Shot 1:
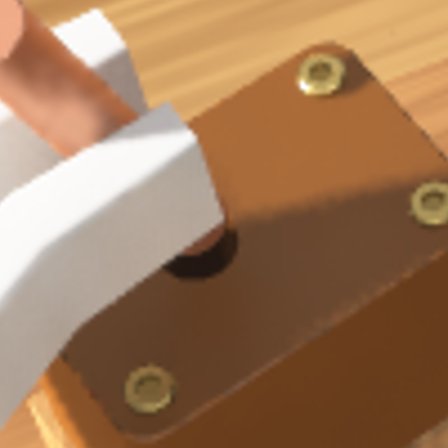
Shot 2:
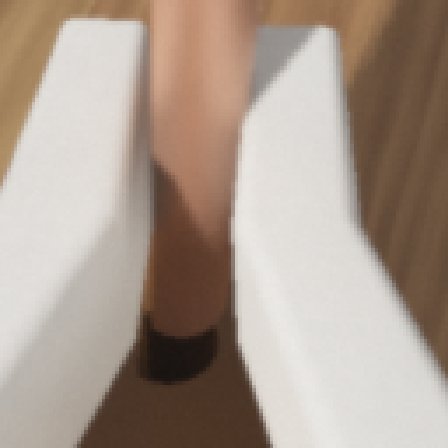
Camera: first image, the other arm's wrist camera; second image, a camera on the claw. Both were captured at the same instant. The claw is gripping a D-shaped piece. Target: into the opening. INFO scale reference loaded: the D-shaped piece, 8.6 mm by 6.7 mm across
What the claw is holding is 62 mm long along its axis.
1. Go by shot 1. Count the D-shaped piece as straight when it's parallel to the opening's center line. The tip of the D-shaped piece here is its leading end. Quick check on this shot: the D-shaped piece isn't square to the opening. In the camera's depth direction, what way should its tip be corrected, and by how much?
Toward the camera, 10°

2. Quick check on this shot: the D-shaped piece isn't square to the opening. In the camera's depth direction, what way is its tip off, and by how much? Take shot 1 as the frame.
Away from the camera, 10°

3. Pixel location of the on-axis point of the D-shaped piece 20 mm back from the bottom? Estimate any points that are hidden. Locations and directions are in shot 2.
(186, 203)

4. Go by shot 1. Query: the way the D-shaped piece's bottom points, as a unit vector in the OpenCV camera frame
[0.15, 0.36, 0.92]

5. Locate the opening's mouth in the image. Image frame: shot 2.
(170, 344)

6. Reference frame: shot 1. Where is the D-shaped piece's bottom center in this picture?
(192, 219)

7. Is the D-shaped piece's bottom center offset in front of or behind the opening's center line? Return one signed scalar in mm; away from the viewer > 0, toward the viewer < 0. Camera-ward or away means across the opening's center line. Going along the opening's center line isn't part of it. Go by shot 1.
-1.6

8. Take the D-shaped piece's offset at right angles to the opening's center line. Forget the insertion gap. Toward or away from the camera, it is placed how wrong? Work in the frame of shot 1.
Too much toward the camera

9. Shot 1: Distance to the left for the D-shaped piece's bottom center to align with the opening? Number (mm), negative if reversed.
+0.2

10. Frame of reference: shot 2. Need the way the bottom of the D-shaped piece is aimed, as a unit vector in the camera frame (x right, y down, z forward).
[-0.10, 0.47, 0.88]

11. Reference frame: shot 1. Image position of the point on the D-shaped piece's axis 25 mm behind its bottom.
(117, 150)

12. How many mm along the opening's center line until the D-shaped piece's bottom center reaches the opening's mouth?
8.0 mm

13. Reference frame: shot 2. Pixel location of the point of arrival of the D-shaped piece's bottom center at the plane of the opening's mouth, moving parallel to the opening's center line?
(186, 346)

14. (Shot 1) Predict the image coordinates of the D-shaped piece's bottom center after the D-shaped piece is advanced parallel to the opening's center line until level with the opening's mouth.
(202, 255)

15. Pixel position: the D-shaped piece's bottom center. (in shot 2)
(181, 296)

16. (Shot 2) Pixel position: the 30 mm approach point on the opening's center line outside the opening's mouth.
(149, 131)

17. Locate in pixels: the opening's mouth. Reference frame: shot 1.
(197, 244)

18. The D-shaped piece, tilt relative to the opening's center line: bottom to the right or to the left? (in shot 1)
Right

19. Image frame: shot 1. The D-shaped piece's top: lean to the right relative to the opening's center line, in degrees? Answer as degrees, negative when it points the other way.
-13

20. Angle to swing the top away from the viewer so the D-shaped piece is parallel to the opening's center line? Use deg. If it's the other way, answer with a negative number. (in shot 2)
+16

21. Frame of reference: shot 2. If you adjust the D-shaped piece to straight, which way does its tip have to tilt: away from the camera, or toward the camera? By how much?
Toward the camera, 16 degrees
